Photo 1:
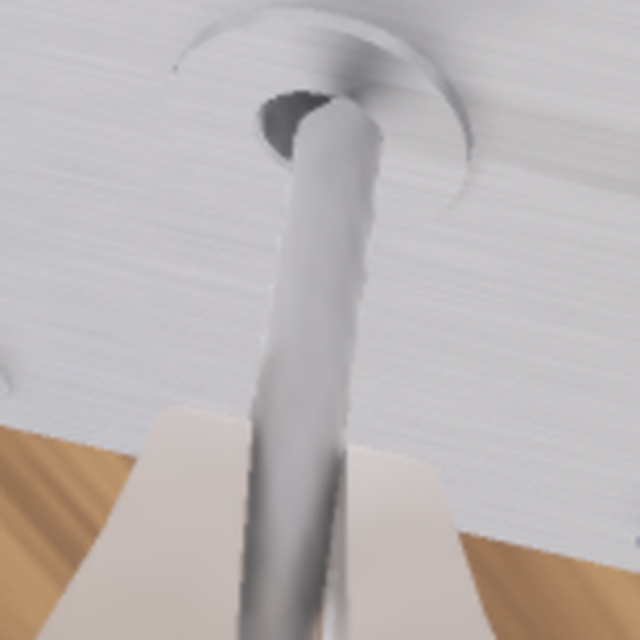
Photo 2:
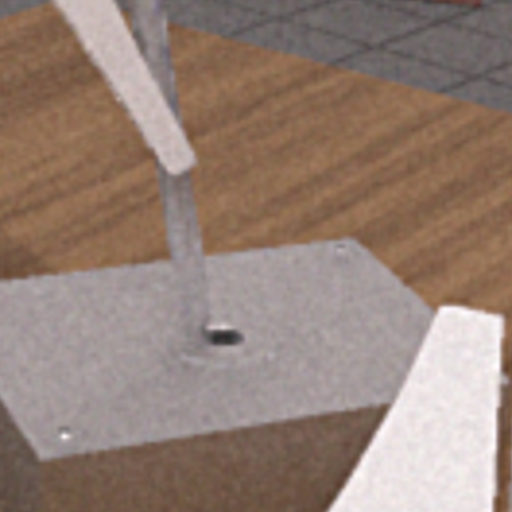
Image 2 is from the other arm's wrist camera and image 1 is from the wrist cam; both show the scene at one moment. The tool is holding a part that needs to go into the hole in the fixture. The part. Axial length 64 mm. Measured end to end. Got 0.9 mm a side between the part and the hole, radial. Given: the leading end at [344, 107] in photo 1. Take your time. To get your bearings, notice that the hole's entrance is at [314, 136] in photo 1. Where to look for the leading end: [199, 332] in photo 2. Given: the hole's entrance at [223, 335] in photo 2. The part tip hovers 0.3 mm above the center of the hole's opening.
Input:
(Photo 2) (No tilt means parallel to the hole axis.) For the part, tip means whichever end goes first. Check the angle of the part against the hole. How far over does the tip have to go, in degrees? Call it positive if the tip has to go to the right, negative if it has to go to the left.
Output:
-11°

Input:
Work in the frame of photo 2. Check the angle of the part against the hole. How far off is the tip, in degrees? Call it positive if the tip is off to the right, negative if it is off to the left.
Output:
+11°

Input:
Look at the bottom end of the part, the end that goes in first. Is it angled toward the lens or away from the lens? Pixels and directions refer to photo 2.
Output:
toward

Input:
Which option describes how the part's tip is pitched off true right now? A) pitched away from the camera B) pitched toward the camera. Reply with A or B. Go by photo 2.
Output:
B

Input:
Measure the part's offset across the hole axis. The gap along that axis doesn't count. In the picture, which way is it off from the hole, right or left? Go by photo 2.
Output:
left

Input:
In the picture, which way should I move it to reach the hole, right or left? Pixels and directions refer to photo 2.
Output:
right

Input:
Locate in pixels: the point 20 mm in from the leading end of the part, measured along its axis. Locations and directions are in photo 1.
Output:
[312, 322]

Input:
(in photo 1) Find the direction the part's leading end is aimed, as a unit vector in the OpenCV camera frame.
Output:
[0.13, -0.70, 0.71]

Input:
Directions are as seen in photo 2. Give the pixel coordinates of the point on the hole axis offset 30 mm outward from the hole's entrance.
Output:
[230, 169]

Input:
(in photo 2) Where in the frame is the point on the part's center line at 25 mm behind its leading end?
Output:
[176, 193]

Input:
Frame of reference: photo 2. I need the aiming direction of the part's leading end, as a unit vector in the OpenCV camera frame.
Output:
[0.10, 0.91, 0.41]

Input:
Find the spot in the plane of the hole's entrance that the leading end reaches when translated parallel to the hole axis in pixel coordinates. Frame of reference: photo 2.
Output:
[199, 333]

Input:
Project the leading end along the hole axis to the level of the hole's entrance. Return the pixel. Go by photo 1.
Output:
[345, 103]

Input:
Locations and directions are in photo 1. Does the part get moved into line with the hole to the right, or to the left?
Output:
left
